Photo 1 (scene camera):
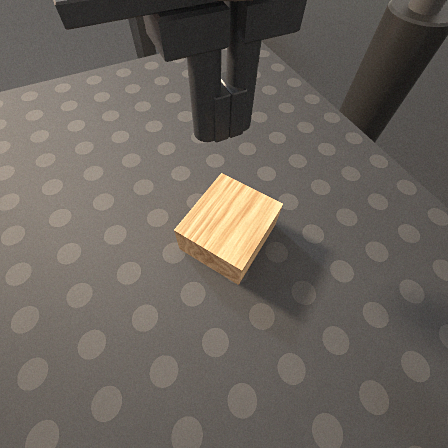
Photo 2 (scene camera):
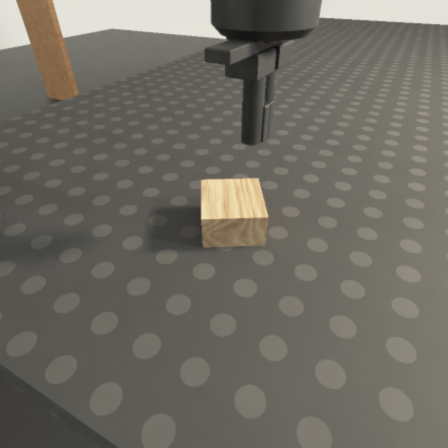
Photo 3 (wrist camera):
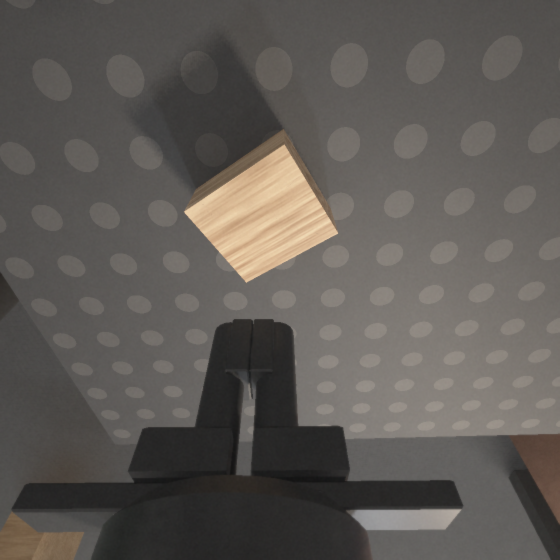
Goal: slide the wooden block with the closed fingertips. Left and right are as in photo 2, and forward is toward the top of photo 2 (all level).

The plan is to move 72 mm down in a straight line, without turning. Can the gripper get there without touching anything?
No
